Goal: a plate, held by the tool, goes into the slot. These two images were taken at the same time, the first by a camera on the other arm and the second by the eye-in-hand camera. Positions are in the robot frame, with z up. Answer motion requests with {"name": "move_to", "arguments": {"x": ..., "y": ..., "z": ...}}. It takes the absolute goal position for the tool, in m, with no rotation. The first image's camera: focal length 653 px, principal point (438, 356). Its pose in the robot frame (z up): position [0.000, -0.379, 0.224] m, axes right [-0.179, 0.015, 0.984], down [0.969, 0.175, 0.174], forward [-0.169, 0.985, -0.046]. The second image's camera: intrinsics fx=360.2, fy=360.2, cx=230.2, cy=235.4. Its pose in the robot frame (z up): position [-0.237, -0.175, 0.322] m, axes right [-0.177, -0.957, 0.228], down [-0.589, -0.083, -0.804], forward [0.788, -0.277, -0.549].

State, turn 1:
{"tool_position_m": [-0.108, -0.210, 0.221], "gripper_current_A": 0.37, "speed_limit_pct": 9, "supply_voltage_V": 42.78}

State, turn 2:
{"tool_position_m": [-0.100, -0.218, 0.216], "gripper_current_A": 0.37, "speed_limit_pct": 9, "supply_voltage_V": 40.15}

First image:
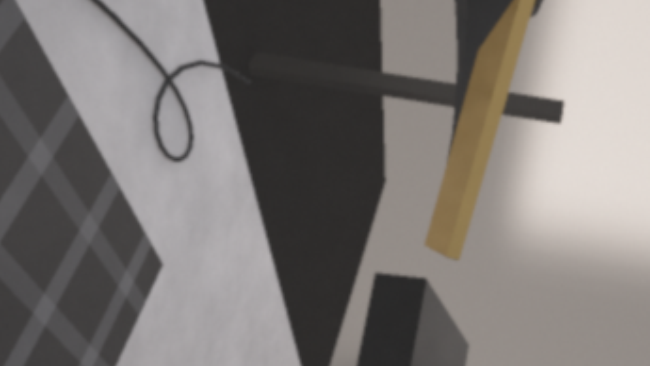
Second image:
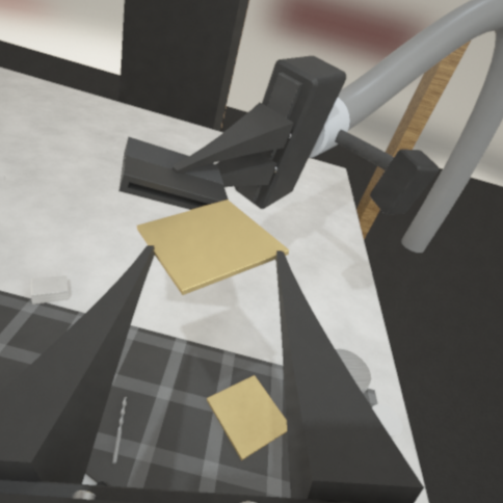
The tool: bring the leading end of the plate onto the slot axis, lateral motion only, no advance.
{"name": "move_to", "arguments": {"x": -0.100, "y": -0.214, "z": 0.216}}
